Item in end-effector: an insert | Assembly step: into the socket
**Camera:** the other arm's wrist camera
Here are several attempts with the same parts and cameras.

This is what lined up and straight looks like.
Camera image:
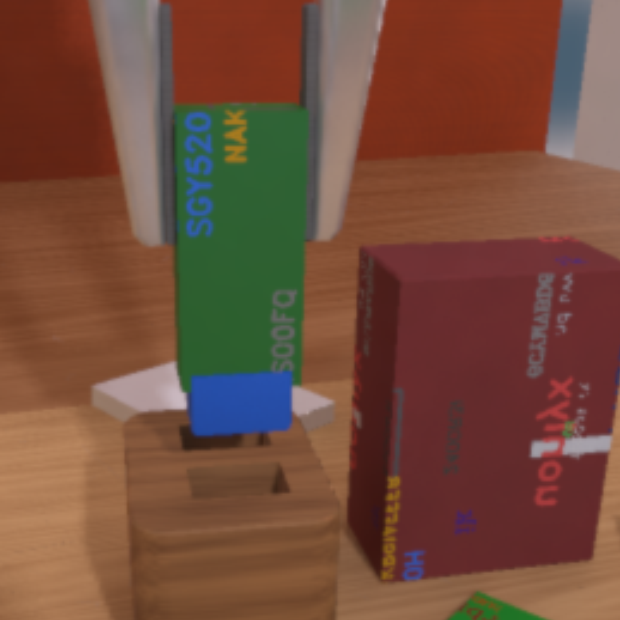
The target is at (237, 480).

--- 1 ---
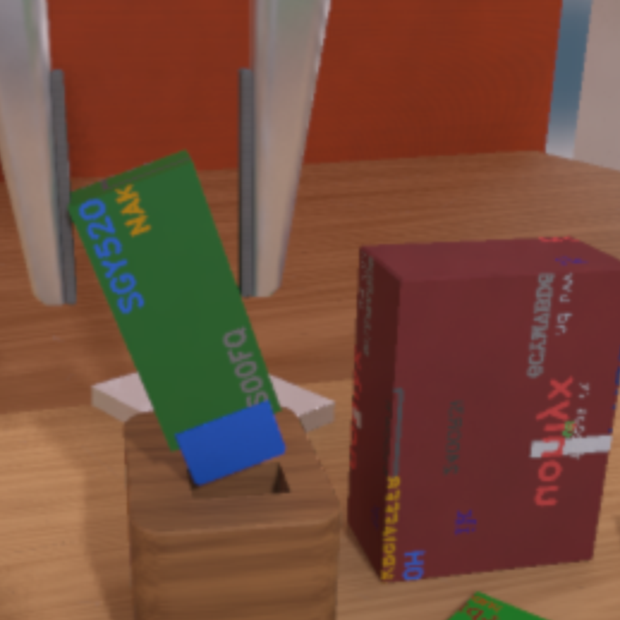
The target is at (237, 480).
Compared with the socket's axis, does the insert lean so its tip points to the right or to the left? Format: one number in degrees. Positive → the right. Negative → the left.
19

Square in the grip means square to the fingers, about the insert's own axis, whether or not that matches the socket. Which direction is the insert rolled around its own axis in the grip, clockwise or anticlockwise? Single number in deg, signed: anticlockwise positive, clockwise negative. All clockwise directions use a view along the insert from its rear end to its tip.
0

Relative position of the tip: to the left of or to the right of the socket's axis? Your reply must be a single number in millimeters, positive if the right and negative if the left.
0

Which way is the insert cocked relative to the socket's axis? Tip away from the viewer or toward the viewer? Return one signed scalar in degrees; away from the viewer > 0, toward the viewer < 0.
4

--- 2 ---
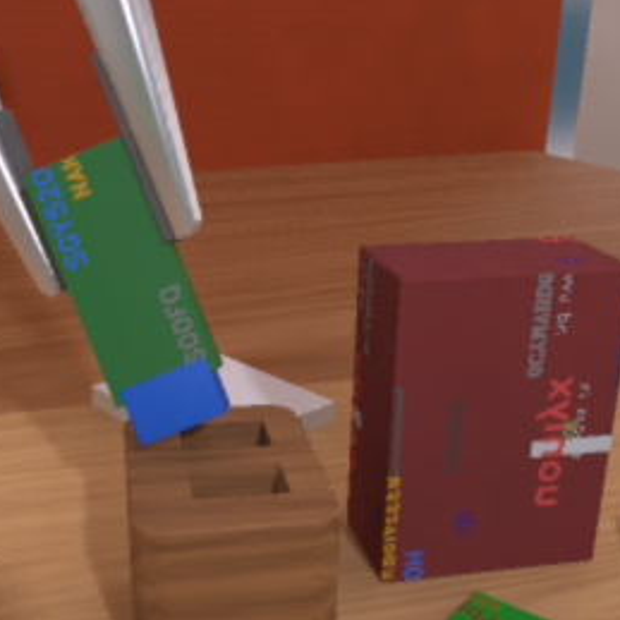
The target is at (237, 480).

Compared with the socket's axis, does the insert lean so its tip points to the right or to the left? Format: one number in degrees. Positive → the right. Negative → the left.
21

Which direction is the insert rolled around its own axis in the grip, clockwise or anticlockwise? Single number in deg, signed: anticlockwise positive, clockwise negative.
22

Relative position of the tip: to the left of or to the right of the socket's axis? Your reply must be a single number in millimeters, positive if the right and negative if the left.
-9

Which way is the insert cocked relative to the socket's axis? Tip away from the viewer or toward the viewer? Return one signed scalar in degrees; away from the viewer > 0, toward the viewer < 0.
-19

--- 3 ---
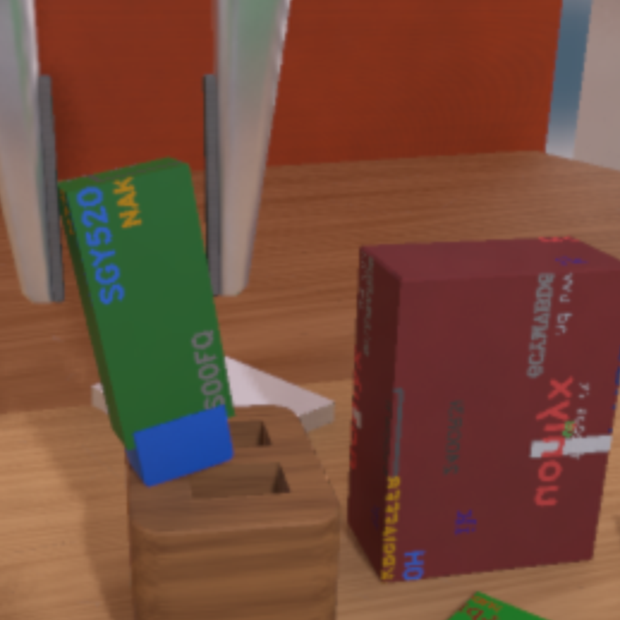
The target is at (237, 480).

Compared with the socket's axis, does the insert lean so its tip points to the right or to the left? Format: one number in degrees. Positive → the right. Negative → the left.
9

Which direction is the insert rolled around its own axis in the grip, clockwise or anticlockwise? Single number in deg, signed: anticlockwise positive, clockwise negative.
13

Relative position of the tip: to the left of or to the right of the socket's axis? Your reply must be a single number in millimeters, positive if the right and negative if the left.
-11

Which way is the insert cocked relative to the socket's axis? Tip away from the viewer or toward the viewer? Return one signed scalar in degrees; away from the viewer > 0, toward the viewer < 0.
1

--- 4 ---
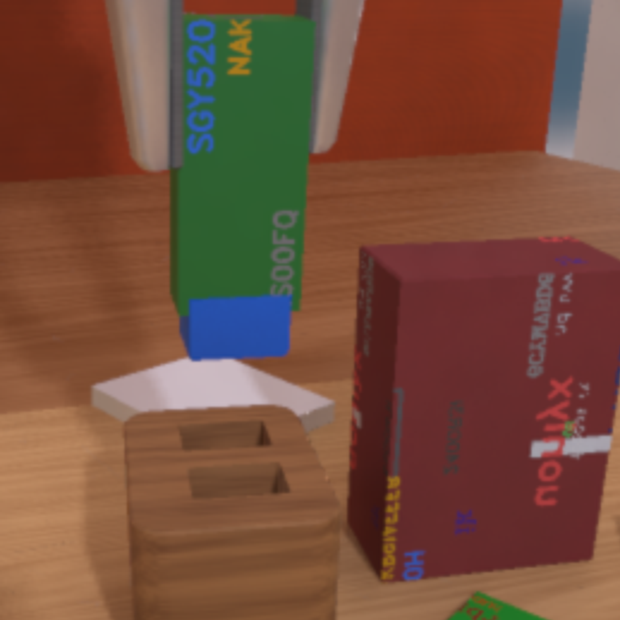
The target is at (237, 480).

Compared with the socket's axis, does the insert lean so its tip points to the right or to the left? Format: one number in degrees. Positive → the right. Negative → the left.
-1

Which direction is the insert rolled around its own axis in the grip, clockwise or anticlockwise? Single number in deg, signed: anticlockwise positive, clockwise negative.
-21

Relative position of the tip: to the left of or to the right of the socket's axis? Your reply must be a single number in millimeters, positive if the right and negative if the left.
-1

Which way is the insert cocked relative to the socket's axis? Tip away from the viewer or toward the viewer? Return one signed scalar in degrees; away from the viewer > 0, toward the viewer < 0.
3

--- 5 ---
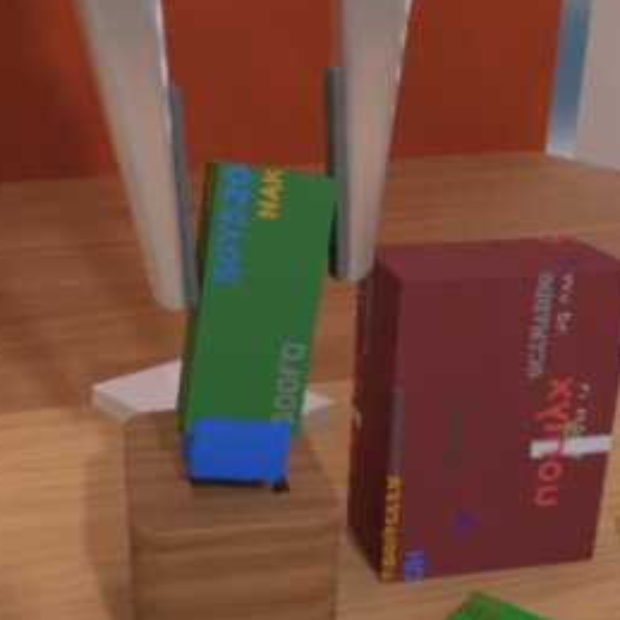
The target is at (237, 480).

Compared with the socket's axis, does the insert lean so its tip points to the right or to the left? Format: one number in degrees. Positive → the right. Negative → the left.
-8

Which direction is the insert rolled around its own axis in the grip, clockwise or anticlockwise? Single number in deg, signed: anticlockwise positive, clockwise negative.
-4

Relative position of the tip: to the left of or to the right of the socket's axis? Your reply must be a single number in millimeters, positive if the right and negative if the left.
-2

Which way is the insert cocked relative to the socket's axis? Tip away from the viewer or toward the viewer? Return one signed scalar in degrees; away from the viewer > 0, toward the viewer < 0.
-7

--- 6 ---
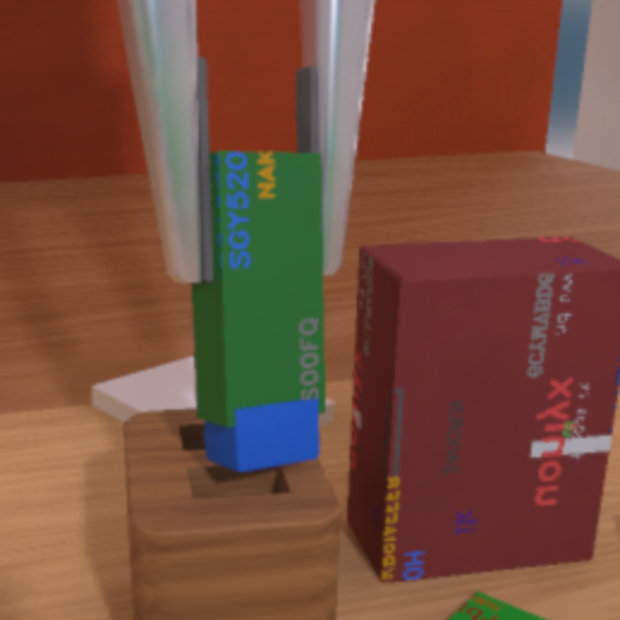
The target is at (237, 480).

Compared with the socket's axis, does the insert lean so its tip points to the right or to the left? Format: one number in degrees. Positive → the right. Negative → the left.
2

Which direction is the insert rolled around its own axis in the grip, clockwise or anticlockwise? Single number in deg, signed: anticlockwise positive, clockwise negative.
0

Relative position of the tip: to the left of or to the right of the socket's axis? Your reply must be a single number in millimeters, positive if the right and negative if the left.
5

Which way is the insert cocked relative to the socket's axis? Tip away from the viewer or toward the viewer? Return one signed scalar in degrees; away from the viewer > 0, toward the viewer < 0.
-13

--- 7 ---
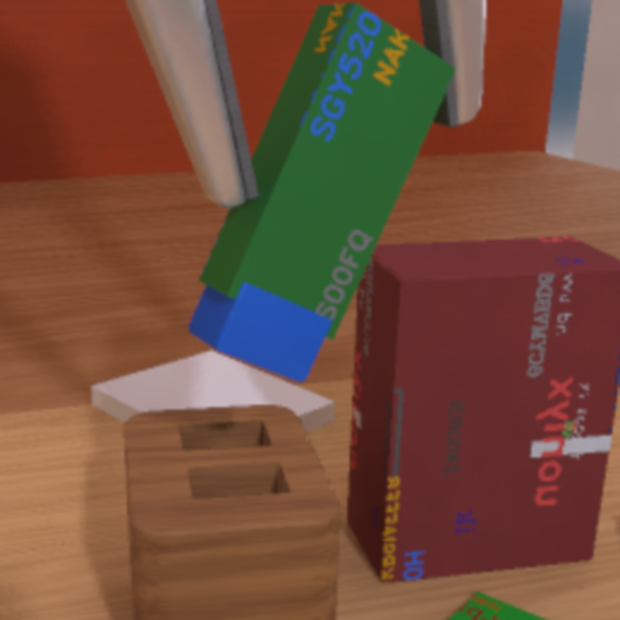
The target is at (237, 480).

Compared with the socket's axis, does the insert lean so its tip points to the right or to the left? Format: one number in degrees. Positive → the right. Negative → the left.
-24

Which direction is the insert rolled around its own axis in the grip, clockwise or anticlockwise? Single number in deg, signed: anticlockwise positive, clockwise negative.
2

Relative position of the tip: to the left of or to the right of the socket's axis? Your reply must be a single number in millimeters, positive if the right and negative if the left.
1

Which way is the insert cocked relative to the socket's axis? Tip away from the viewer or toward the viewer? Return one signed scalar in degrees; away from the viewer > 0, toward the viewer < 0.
-15
